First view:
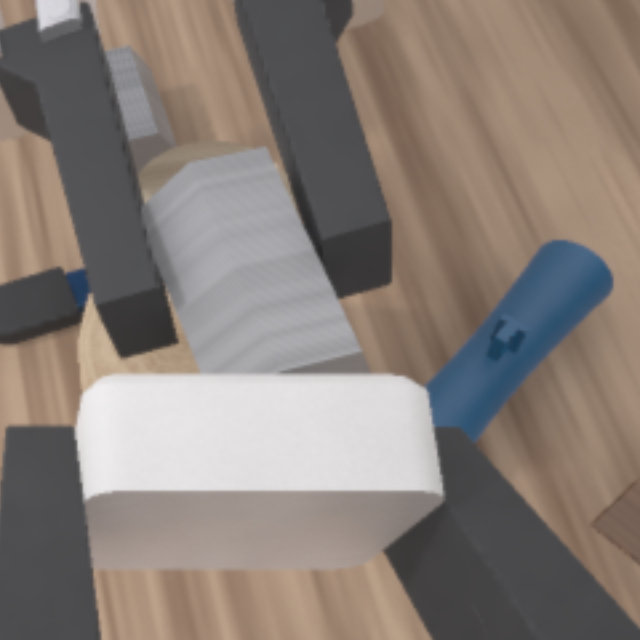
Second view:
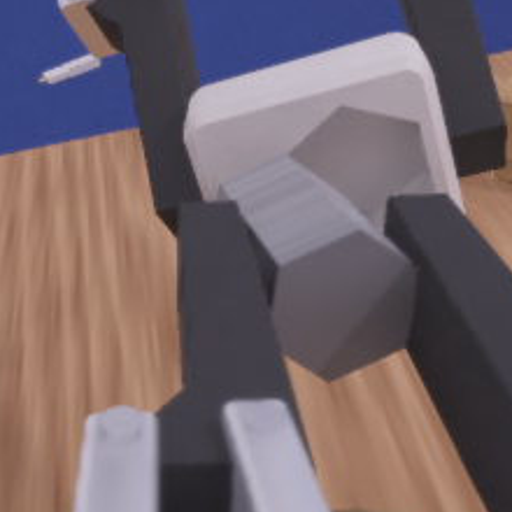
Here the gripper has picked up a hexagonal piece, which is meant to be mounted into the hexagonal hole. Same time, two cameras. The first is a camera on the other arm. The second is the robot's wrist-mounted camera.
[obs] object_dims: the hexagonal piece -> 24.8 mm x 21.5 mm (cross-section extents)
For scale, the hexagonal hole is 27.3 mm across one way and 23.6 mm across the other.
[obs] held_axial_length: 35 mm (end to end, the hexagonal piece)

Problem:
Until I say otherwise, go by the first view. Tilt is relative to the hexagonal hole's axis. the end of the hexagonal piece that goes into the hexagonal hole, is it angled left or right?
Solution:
right
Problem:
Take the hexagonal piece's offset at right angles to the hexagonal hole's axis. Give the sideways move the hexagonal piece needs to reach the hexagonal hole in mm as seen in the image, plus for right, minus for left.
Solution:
-15.5 mm
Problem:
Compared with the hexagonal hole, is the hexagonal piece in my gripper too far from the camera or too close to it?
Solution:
It's too far from the camera.
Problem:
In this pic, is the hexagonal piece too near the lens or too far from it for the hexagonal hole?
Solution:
Too far
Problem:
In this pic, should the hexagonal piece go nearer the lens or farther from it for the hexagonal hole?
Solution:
Nearer
